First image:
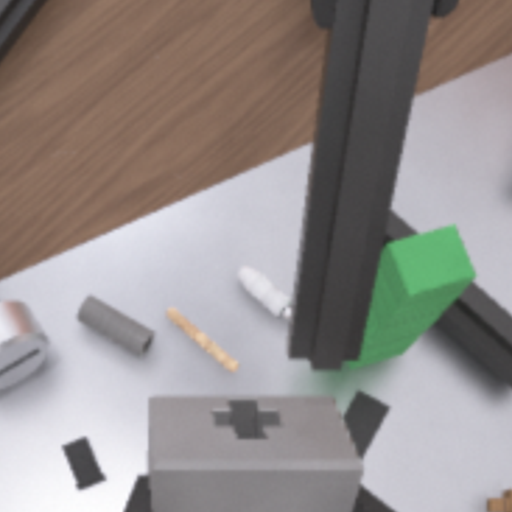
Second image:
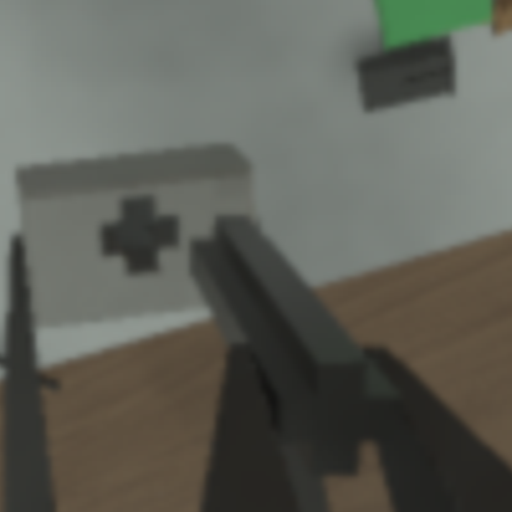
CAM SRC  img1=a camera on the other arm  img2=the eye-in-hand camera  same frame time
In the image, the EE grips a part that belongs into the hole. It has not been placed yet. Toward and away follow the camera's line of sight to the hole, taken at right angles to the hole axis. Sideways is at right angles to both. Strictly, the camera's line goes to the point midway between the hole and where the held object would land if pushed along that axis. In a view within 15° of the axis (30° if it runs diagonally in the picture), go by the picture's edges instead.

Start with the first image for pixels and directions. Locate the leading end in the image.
(321, 354)

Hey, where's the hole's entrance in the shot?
(247, 417)

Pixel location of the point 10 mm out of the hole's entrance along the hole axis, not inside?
(251, 388)

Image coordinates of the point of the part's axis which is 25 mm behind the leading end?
(337, 262)

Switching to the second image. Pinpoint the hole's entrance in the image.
(140, 235)

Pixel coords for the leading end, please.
(229, 254)

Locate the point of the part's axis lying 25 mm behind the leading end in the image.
(248, 284)

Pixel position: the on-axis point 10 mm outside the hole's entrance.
(145, 247)

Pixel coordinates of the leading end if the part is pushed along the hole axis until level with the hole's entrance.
(211, 229)

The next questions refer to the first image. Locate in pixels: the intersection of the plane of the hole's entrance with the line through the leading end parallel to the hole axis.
(307, 418)

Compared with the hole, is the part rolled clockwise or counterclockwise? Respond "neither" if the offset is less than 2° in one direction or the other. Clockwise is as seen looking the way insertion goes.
Clockwise

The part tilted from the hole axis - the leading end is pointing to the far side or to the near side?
Near side

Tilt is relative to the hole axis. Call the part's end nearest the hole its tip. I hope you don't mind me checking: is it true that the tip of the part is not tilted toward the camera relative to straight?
No

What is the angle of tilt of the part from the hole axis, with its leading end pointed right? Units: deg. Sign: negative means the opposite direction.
+2

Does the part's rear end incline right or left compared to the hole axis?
Left

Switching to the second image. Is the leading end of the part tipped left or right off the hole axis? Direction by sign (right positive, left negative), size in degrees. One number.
0

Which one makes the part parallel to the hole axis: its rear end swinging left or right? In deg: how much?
0°
